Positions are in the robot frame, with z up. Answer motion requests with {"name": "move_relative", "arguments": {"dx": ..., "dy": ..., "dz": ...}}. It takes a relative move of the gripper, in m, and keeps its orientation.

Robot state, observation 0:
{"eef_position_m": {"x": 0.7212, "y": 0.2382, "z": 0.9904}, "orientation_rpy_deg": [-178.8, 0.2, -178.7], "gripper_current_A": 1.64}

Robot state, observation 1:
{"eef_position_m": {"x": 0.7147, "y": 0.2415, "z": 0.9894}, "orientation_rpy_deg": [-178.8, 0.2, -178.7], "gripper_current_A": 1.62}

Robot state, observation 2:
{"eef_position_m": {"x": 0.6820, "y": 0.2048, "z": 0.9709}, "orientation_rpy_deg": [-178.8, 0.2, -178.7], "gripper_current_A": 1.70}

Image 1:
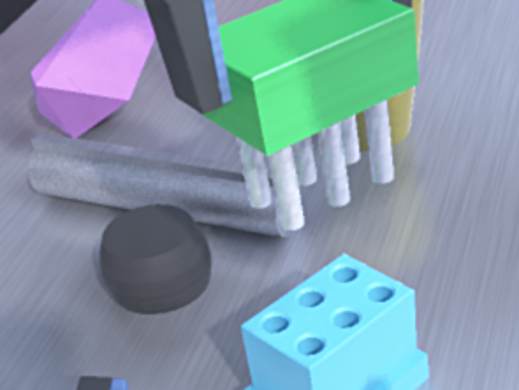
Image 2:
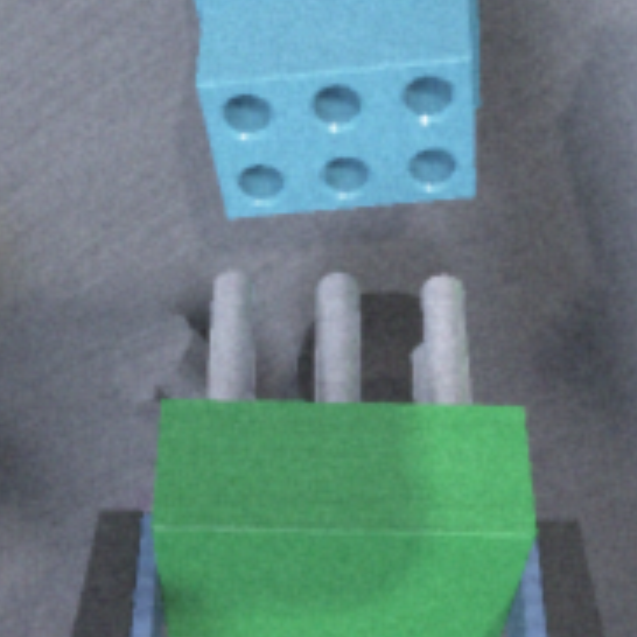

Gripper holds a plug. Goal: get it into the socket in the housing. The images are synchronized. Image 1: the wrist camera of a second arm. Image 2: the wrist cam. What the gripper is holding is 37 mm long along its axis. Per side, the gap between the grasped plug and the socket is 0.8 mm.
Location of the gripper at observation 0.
{"x": 0.7212, "y": 0.2382, "z": 0.9904}
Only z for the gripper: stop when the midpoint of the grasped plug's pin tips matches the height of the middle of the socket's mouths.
{"name": "move_relative", "arguments": {"dx": 0.0000, "dy": 0.0000, "dz": -0.0341}}
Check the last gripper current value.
1.70 A
